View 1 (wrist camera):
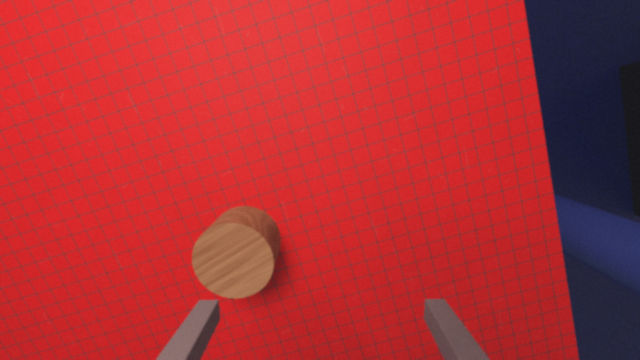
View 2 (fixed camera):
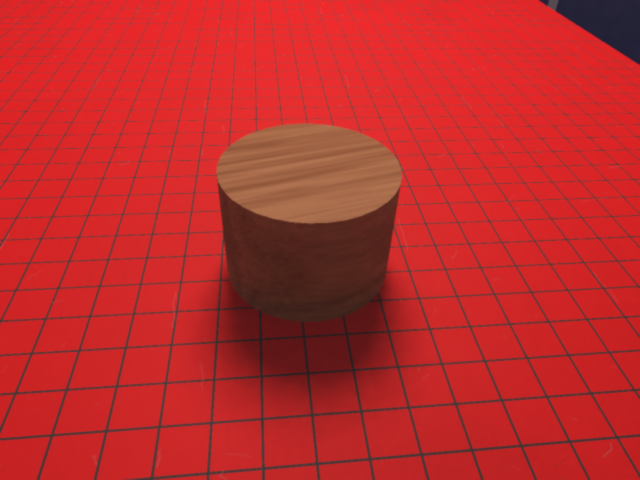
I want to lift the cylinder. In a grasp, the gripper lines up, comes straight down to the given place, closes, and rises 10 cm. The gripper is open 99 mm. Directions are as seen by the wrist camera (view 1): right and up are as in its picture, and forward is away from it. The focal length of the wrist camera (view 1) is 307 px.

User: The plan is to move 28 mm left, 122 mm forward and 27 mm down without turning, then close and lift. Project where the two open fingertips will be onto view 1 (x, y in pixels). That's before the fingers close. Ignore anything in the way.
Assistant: [232, 282] and [345, 281]

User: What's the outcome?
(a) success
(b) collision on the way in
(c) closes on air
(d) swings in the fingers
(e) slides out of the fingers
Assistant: b

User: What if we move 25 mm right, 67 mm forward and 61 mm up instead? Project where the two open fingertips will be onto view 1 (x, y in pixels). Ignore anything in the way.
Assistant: [286, 182] and [427, 182]
